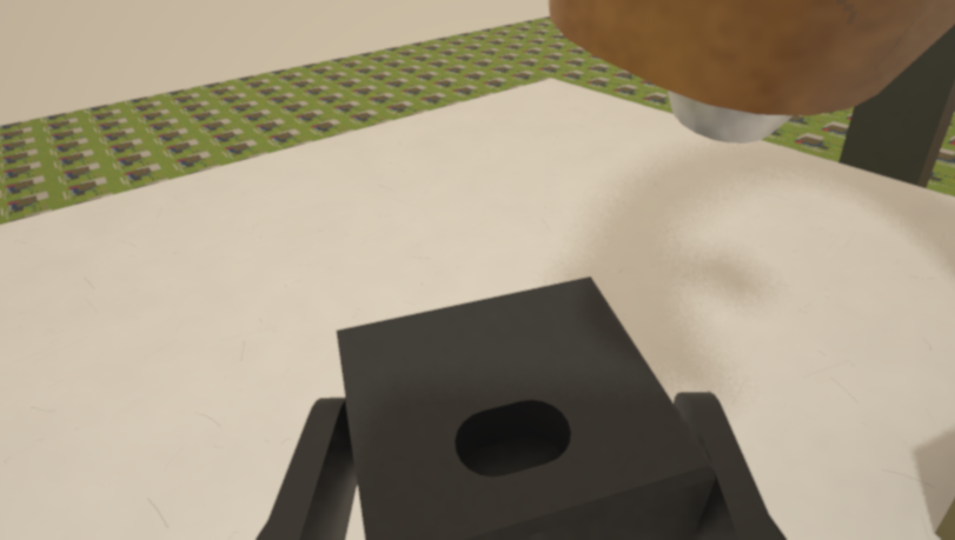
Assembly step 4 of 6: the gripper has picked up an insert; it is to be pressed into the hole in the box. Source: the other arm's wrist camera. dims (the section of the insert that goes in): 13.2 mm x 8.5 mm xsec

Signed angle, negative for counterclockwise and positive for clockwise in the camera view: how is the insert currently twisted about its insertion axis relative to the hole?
-28°

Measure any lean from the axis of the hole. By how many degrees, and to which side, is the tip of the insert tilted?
3° to the left

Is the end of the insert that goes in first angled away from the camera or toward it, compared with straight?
away

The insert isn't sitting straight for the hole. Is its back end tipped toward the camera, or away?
Toward

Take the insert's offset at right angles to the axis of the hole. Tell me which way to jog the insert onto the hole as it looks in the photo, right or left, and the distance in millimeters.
Left, 15 millimeters

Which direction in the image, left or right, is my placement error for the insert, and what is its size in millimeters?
Right, 15 mm
